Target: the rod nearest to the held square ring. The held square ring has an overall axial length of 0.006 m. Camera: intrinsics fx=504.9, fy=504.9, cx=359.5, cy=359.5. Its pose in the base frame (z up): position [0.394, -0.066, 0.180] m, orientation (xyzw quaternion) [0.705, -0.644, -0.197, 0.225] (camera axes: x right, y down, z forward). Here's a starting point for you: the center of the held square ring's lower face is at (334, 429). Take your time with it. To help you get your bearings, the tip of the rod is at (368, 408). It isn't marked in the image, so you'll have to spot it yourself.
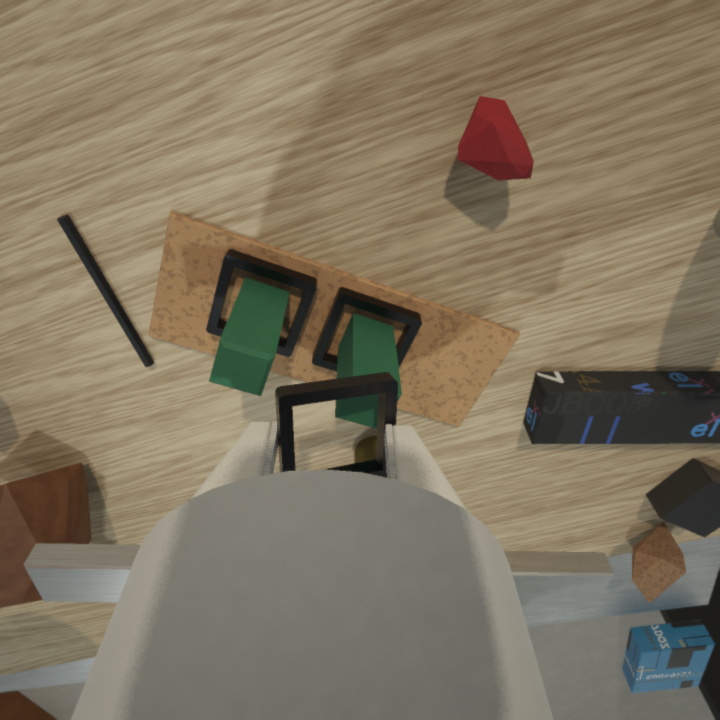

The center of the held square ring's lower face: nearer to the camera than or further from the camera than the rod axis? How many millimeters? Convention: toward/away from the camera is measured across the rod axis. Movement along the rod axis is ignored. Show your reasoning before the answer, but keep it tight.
Leading end at (334, 429), rod at (368, 408)
Gap along the axis ≈ 15.8 mm
Pushed straight on, it lands at (336, 397)
Its miss has a component of 11.2 px nearer to the camera
Scale that way ≈ 2.31 px/mm
Offset = 11.2 / 2.31 = 4.8 mm
Final answer: 4.8 mm nearer

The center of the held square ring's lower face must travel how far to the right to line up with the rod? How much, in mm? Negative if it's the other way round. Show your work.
Leading end at (334, 429), rod at (368, 408)
Gap along the axis ≈ 15.8 mm
Pushed straight on, it lands at (336, 397)
Its miss has a component of 31.6 px to the left
Scale that way ≈ 2.99 px/mm
Offset = 31.6 / 2.99 = 10.6 mm
Final answer: +10.6

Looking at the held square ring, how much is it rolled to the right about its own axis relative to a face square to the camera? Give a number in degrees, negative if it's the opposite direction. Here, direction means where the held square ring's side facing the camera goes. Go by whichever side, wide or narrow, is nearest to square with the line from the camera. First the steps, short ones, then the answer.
Across its leading end, its midline runs from (277, 439) to (388, 420)
Square to the camera, that would run from (283, 457) to (385, 402)
So it's rolled about 23° to the right
Final answer: +23

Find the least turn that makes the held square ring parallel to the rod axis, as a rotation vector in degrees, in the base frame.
[-17, -11, 0]

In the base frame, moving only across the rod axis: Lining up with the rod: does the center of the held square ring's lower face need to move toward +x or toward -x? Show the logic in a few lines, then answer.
Move to the right ≈ 10.6 mm, along [0.08, -1.00, 0.00]
Move further from the camera ≈ 4.9 mm, along [-1.00, -0.08, 0.00]
x: 10.6 × 0.08 + 4.9 × -1.0 = -4.1 mm
Final answer: -x

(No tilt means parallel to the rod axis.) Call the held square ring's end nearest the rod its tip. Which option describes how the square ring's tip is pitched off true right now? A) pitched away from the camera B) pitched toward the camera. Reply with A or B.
A

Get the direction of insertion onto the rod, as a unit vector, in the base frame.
[0.00, 0.00, -1.00]

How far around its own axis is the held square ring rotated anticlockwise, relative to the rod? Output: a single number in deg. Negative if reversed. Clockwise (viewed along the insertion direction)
+18

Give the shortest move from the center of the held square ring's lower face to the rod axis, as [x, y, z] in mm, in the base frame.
[-4.0, -10.9, 0.0]

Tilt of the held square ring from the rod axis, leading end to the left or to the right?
Left

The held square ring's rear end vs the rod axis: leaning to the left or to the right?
Right

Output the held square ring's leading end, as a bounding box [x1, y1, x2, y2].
[274, 370, 390, 487]

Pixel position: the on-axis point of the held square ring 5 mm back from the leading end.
(339, 438)

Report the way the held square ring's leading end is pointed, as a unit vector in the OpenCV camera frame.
[-0.32, -0.40, 0.86]

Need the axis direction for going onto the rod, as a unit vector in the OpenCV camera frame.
[-0.01, -0.57, 0.82]

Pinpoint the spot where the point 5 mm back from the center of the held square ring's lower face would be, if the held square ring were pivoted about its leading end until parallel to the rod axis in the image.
(334, 441)

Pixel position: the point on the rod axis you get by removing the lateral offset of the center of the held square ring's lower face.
(369, 441)
